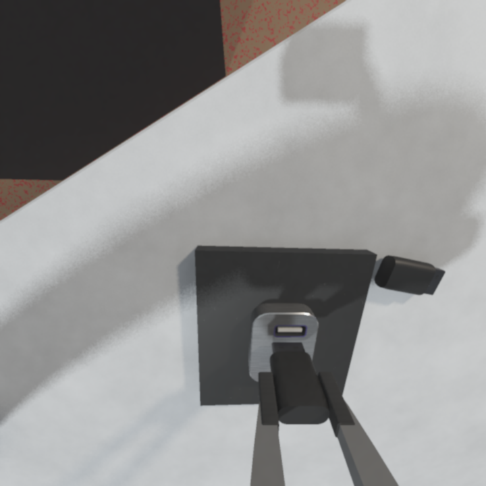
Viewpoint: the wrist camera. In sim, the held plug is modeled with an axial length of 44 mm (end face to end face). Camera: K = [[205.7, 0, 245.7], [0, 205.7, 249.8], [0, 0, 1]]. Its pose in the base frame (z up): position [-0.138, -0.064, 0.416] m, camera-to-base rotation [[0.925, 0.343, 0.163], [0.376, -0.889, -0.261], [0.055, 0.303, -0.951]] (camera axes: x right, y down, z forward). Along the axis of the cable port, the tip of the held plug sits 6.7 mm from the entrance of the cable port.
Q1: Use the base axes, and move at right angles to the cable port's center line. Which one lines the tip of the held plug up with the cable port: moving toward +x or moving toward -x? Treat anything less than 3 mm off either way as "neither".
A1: neither
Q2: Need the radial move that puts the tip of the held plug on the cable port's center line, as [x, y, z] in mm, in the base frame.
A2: [0.9, 8.0, 0.0]
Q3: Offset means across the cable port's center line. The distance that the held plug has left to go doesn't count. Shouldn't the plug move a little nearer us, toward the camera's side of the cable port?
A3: Yes
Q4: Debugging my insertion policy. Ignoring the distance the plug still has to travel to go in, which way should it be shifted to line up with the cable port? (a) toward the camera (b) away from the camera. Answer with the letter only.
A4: a
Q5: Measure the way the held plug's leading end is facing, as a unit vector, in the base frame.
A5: [0.04, 0.04, -1.00]
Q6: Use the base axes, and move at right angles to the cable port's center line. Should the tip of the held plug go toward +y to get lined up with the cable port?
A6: yes
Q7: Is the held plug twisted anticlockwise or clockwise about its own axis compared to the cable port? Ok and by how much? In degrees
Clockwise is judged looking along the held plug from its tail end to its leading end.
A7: anticlockwise, 2°
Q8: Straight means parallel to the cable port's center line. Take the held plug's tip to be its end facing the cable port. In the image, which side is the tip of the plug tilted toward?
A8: Right
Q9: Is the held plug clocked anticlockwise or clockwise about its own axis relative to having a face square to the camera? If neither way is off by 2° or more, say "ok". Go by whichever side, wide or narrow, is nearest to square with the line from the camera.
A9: clockwise
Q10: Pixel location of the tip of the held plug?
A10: (286, 346)
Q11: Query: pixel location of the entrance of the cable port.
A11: (290, 331)
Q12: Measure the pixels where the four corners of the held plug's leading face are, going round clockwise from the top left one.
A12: (271, 341), (302, 341), (301, 351), (271, 351)
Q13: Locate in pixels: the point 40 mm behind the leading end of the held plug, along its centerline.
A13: (301, 407)
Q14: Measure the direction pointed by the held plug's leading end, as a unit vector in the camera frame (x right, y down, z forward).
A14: [0.00, -0.32, 0.95]
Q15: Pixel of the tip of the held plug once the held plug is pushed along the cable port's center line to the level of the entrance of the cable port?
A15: (284, 339)
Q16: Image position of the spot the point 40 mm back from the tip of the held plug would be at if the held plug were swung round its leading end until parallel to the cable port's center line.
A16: (306, 406)
